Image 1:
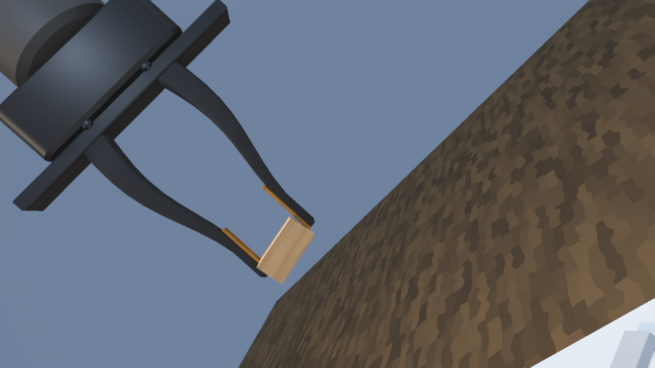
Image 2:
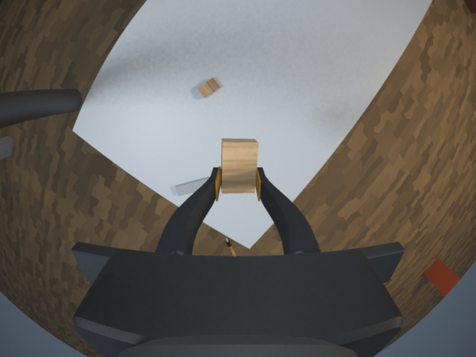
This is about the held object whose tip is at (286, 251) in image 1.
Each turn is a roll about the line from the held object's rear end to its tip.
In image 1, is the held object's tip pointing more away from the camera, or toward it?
Toward
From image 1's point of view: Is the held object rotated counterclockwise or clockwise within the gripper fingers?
Counterclockwise
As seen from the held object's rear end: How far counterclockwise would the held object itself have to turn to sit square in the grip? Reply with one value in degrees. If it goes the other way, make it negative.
8.0
